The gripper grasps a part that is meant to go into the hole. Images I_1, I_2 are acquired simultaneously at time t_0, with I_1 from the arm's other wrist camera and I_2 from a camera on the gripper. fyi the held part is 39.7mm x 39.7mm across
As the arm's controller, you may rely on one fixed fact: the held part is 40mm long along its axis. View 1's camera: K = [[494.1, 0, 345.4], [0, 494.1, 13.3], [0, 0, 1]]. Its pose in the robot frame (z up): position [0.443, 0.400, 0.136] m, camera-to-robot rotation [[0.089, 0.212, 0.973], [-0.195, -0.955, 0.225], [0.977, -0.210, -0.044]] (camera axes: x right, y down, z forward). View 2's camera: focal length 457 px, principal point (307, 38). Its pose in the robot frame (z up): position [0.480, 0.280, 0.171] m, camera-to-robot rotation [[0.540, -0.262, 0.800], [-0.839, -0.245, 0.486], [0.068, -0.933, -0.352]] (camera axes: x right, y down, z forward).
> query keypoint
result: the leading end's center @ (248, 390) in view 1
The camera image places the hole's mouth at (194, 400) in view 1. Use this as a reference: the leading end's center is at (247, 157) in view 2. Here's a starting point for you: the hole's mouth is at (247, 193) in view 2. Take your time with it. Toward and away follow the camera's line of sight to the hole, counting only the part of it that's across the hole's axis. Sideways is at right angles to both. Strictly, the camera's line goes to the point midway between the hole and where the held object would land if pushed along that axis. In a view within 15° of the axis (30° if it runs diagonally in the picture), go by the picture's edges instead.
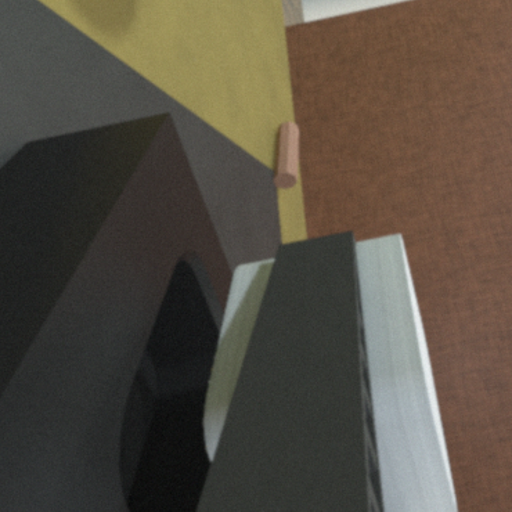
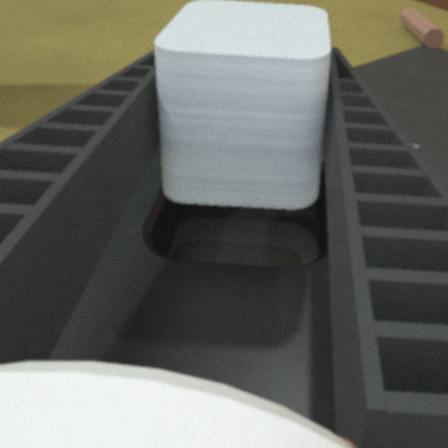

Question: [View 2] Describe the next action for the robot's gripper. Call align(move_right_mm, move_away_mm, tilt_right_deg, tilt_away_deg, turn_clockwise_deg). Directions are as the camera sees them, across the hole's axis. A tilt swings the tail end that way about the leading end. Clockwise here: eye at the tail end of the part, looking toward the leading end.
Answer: align(0.0, 0.0, 0, 0, 0)
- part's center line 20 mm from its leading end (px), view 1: (335, 374)
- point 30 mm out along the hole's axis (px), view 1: (324, 376)
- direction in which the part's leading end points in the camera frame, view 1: [-0.98, 0.21, 0.05]
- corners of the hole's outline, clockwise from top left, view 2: (187, 143), (324, 152), (329, 263), (138, 252)
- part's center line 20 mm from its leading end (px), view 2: (249, 95)
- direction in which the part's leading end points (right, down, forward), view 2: [-0.06, 0.93, 0.35]
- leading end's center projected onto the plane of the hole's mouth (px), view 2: (247, 193)
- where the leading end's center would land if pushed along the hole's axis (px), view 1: (194, 400)
